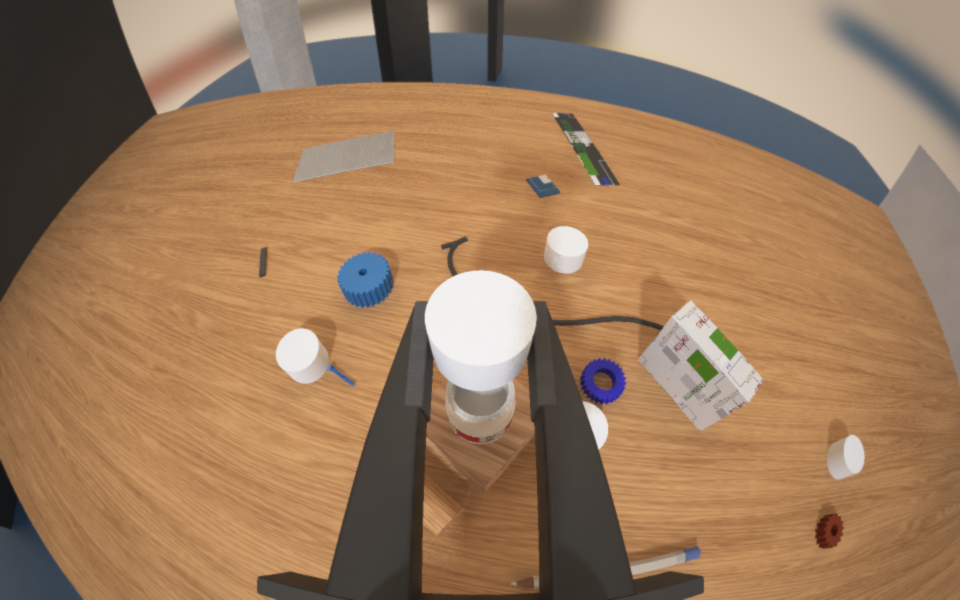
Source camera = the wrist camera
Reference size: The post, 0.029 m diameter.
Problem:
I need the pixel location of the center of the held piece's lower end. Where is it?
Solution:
[480, 346]
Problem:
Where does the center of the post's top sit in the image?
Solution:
[480, 389]
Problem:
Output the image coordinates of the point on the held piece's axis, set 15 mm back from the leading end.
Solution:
[480, 324]
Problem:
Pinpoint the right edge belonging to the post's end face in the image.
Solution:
[513, 389]
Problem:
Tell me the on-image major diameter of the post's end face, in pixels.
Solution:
66 px
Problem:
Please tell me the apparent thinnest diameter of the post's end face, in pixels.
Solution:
61 px
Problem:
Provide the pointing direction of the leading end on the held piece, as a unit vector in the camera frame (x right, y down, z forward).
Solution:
[0.00, 0.56, 0.83]
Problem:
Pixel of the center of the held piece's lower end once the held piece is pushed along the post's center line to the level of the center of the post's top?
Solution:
[480, 377]
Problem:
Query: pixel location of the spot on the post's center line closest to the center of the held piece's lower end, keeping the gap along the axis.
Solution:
[480, 359]
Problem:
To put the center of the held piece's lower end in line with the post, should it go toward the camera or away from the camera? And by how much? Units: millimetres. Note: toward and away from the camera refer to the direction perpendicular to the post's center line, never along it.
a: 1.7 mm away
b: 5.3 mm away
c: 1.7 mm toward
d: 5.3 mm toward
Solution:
d
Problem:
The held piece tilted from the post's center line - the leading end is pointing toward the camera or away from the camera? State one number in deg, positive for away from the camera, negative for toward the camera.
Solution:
0
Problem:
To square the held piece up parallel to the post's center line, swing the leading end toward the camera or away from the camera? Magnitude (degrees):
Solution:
0°
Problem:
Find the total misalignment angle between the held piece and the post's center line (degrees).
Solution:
0°
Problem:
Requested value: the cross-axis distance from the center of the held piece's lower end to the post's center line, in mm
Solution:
5.3 mm
